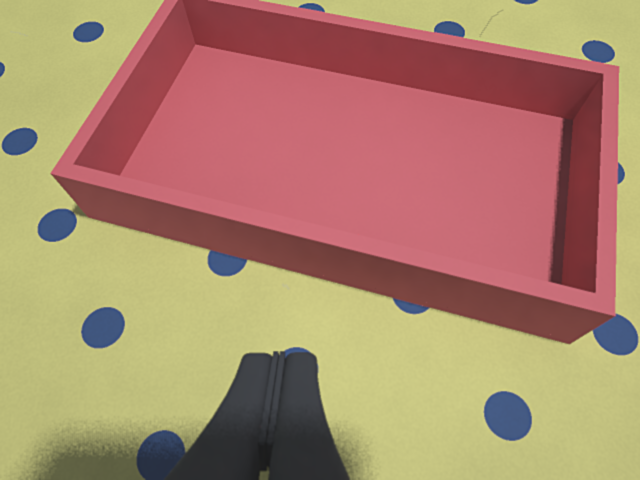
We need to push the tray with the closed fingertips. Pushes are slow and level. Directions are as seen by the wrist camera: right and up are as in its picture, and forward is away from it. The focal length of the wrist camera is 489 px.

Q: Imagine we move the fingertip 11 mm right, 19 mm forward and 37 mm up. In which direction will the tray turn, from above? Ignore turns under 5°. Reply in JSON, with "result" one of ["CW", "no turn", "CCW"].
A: {"result": "no turn"}

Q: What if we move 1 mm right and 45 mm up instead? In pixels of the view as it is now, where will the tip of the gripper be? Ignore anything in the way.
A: (285, 153)
